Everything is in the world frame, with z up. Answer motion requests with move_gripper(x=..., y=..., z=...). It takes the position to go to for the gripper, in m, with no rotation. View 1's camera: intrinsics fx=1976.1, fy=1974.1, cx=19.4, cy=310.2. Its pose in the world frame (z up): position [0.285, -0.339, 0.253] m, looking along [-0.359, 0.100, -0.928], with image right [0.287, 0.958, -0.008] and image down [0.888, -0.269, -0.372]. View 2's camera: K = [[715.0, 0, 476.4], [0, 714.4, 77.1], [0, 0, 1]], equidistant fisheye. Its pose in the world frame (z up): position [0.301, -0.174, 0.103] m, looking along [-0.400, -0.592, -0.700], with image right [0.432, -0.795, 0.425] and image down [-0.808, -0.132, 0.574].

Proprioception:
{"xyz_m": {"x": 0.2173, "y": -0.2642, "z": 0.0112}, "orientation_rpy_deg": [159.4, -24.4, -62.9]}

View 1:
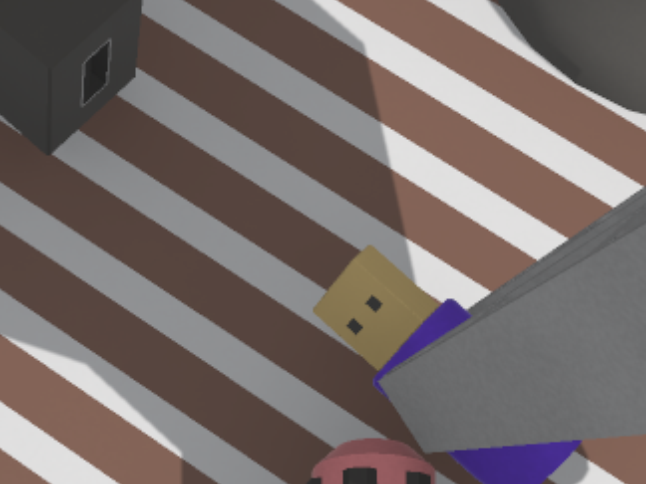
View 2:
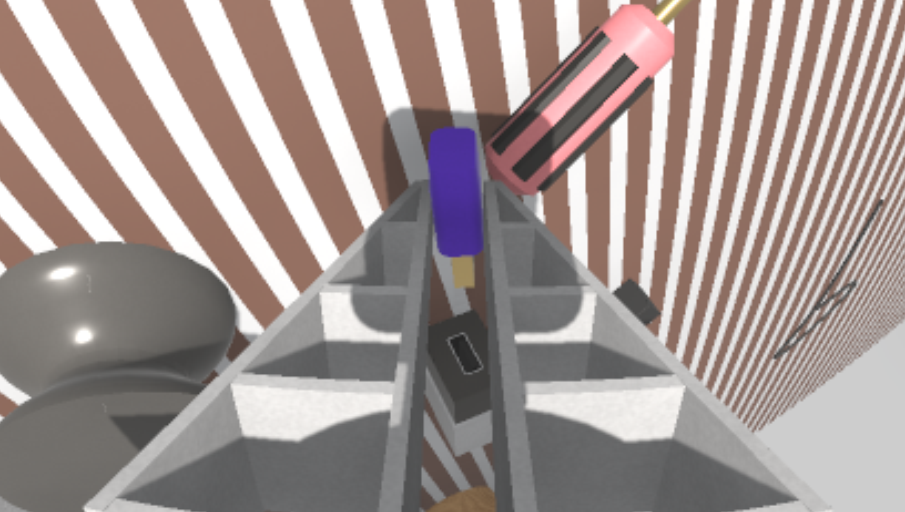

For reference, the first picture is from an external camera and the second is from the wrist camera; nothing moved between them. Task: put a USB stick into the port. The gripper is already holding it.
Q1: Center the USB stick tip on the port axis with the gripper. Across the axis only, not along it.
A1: move_gripper(x=0.2173, y=-0.2642, z=0.0098)
